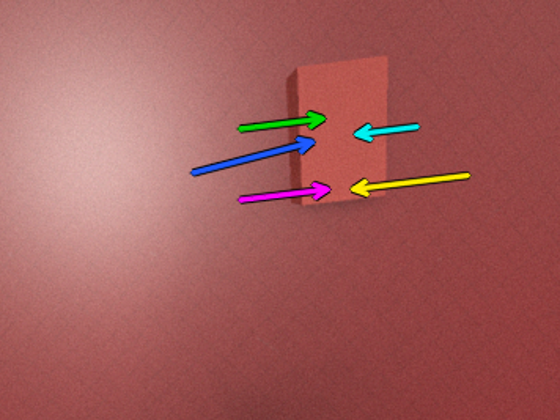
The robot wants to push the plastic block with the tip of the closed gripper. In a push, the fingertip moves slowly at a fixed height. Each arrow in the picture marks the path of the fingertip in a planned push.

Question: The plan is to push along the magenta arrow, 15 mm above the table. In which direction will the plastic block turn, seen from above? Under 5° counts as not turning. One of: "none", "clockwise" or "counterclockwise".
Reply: counterclockwise
